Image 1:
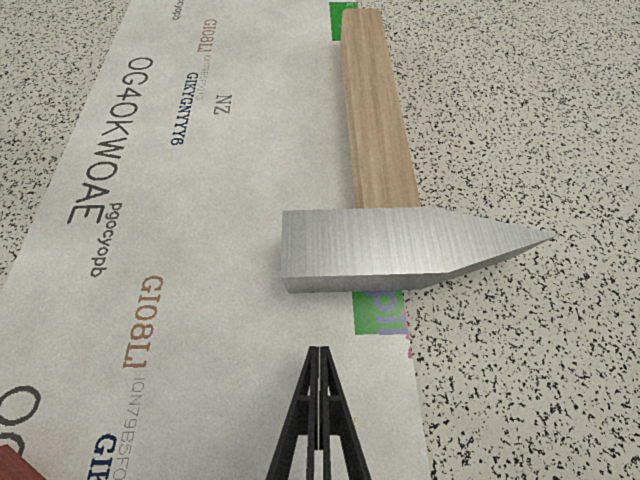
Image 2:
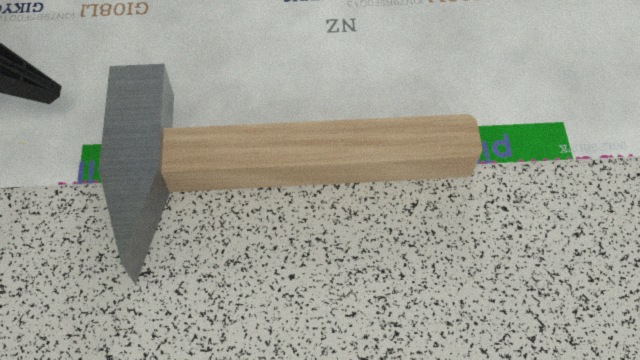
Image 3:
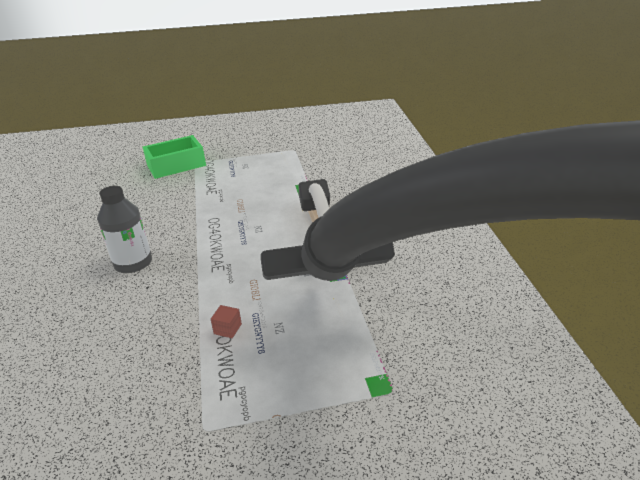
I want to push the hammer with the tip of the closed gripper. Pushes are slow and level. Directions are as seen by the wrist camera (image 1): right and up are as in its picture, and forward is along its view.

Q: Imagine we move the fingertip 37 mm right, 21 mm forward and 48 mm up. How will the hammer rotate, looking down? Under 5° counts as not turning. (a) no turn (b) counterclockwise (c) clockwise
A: a

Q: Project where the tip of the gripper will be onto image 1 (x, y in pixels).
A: (399, 233)
